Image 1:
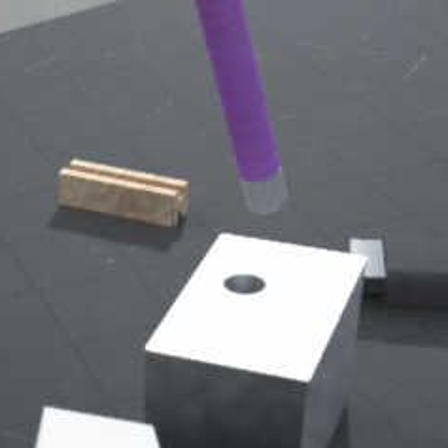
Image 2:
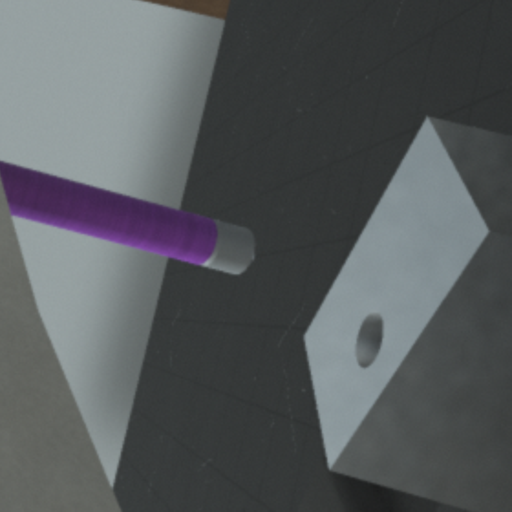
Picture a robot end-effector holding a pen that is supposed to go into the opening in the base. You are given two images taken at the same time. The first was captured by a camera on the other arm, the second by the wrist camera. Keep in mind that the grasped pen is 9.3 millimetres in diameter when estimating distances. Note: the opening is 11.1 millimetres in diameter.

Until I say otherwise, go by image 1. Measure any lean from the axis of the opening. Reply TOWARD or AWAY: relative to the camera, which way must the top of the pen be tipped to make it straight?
AWAY
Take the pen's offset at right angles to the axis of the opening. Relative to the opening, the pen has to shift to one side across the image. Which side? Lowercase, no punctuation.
left
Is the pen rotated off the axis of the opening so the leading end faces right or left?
Right
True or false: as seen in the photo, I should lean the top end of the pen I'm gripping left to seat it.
False
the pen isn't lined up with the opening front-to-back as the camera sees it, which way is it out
forward, toward the camera
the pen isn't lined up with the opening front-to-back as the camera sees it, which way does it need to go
back, away from the camera
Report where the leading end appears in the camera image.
[268, 204]
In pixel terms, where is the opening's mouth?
[244, 284]
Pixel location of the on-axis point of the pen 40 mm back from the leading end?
[228, 40]
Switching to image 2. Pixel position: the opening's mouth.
[369, 339]
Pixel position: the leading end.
[244, 252]
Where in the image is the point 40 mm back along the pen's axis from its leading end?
[55, 201]
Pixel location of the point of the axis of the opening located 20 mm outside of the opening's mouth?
[263, 311]
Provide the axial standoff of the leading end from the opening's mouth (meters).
0.026 m
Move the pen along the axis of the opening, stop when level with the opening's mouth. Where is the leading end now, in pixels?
[381, 288]
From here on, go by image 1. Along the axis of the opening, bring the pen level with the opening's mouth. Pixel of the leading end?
[260, 303]
